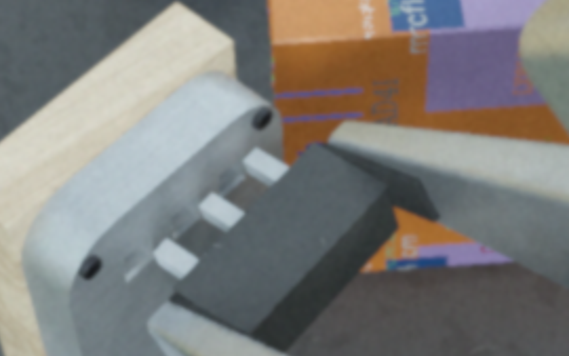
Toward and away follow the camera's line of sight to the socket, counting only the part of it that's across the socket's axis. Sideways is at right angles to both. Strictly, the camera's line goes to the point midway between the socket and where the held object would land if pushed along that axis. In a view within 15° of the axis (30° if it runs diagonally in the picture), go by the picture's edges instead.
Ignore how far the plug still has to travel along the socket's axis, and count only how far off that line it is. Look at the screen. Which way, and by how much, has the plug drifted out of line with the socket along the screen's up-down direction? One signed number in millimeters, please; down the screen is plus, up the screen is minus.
-4 mm
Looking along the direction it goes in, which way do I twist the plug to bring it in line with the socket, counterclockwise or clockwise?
Twist it 7° clockwise.
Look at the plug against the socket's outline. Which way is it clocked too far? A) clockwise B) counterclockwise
B
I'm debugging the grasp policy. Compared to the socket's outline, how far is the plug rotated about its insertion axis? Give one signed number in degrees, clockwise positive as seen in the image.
-7°
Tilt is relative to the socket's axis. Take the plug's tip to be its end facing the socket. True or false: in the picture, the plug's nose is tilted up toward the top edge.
False
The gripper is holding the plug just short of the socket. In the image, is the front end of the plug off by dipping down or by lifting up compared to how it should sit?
down
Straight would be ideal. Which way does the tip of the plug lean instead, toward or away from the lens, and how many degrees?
Away from the lens, 8°
